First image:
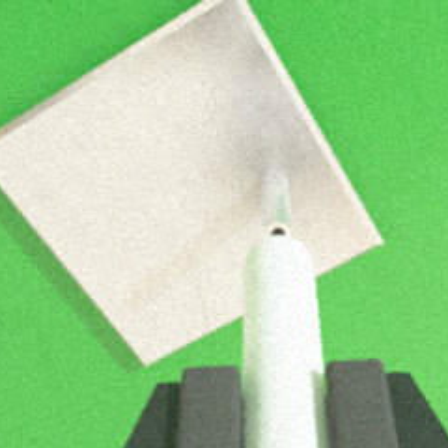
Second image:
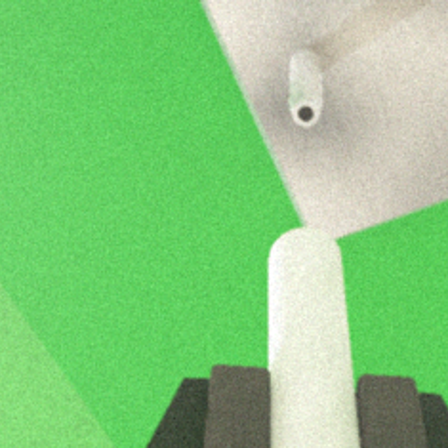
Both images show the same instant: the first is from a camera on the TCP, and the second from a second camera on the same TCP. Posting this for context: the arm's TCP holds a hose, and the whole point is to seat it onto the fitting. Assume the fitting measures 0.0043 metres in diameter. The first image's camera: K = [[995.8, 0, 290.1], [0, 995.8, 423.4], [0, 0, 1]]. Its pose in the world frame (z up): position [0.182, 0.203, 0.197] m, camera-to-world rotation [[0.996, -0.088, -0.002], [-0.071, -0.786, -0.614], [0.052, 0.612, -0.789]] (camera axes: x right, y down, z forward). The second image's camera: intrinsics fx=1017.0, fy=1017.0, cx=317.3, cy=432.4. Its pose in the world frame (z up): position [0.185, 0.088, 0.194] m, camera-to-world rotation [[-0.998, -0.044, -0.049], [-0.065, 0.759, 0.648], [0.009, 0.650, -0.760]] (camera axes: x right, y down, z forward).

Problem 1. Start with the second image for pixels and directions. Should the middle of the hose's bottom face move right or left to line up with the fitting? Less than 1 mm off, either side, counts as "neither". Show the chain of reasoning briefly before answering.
Leading end at (305, 258), fitting at (305, 113)
Gap along the axis ≈ 22.2 mm
Pushed straight on, it lands at (305, 168)
Its miss has a component of 0.4 px left
Scale that way ≈ 7.92 px/mm
Offset = 0.4 / 7.92 = 0.1 mm
So: neither
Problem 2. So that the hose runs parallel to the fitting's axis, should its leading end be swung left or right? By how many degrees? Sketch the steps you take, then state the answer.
Leading end at (305, 258)
30 mm back along its center line: (313, 426)
If it were straight, that would be at (305, 432)
The difference has a component of 7.8 px right
At about 11.17 px/mm, that's 7.8 / 11.17 = 0.7 mm
Its back end leans asin(0.7 / 30) = 1° that way, so its leading end points left
So: right, 1°
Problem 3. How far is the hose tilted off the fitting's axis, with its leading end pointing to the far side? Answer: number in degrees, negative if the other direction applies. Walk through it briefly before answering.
If it were straight, the hose would be seen about 31° from end-on
It's seen about 30° from end-on
Its back end leans 31 - 30 = 1° to the near side, so its leading end points to the far side
So: +1
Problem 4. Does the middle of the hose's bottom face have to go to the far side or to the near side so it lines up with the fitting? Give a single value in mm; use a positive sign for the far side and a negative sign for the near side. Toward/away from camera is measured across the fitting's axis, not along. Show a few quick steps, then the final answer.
The second image: leading end at (305, 258), fitting at (305, 113)
The first image: leading end at (278, 265), fitting at (278, 234)
Let g be the gap along the axis, d the offset away from the second image's camera, and s the offset to the right in the second image
s ≈ 0.0 mm
In the second image it looks 15.5 mm out along the axis: 0.39 g + 0.92 d = 15.5
In the first image it looks 3.6 mm out along the axis: 0.46 g - 0.89 d + 0.05 s = 3.6
Solving: g = 22.2 mm, d = 7.4 mm
So: -7.4
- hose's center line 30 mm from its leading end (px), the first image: (285, 431)
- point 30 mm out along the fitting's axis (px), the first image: (289, 355)
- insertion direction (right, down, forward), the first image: [-0.05, -0.61, 0.79]
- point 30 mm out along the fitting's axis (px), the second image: (305, 235)
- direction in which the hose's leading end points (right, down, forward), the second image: [-0.03, -0.63, 0.77]
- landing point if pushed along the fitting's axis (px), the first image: (271, 184)
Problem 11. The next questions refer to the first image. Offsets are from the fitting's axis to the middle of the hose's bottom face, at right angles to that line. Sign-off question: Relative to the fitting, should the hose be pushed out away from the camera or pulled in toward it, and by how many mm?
Out away from the camera, 7.3 mm
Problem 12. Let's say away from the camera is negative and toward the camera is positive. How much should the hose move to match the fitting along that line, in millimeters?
-7.3 mm
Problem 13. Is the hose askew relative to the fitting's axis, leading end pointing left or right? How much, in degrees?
right, 1°
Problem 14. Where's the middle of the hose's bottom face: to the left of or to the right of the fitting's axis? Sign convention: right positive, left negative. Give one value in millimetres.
-0.4
